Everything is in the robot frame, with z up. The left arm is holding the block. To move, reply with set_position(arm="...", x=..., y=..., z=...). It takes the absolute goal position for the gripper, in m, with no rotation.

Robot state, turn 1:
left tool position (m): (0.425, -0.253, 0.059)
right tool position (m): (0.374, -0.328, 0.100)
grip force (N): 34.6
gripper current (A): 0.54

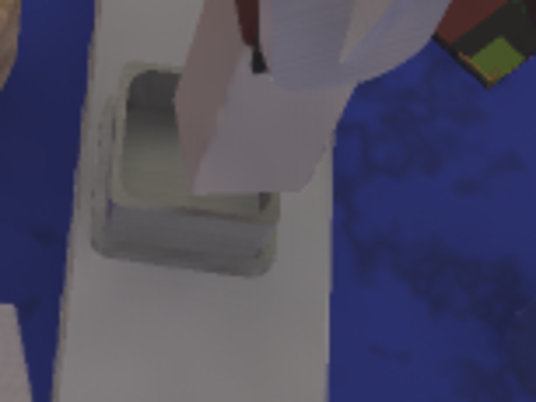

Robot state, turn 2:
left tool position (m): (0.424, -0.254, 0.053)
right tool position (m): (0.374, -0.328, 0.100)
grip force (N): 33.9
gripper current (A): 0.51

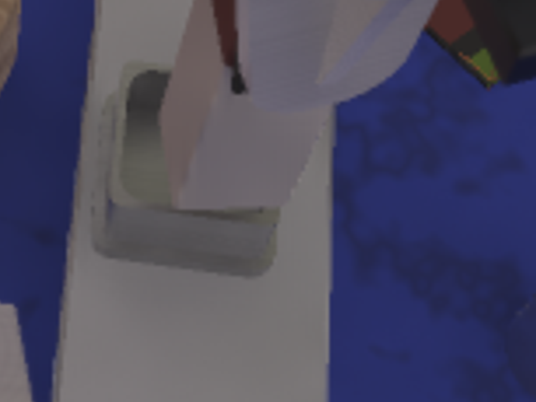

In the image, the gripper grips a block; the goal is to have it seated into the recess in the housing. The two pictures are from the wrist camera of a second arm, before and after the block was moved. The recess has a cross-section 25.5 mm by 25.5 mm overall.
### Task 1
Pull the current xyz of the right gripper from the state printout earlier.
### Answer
(0.374, -0.328, 0.100)
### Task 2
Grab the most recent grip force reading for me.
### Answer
33.9 N
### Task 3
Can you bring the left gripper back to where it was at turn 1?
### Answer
set_position(arm="left", x=0.425, y=-0.253, z=0.059)
